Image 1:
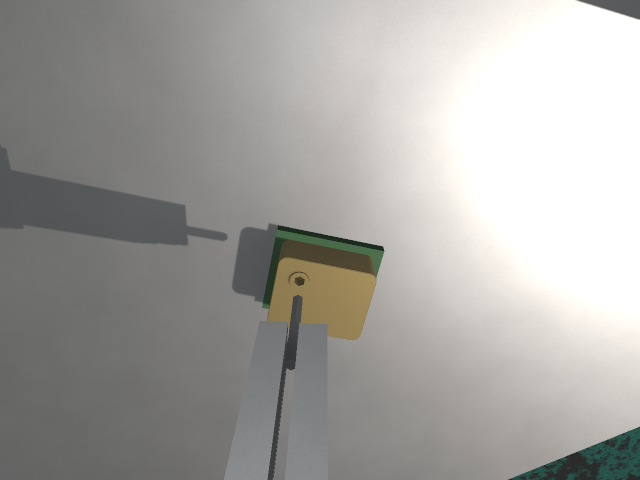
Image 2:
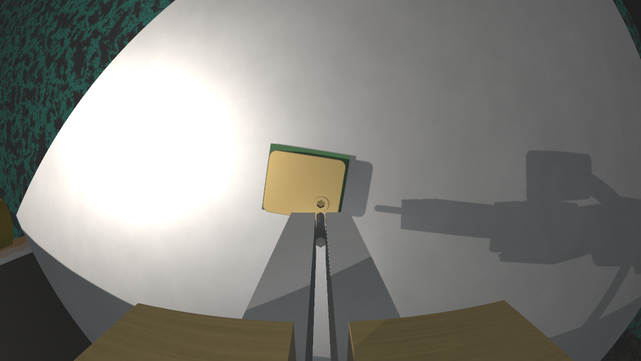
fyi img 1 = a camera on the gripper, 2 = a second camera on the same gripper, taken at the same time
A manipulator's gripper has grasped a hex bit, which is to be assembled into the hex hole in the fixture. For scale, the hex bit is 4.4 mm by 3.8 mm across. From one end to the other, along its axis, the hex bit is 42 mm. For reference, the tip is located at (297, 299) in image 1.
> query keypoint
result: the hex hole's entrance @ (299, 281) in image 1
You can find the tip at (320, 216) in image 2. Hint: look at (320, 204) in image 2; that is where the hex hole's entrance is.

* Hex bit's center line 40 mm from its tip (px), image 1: (291, 361)
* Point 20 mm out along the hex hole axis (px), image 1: (296, 305)
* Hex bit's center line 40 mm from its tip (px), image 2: (320, 240)
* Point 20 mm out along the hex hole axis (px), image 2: (320, 211)
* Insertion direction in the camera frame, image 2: [0.00, -0.10, 0.99]
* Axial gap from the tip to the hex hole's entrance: 19.4 mm
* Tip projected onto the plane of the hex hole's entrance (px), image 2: (320, 208)
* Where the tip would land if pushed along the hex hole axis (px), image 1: (300, 276)
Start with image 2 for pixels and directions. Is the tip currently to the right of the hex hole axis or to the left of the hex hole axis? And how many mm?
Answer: Left, 0.3 mm
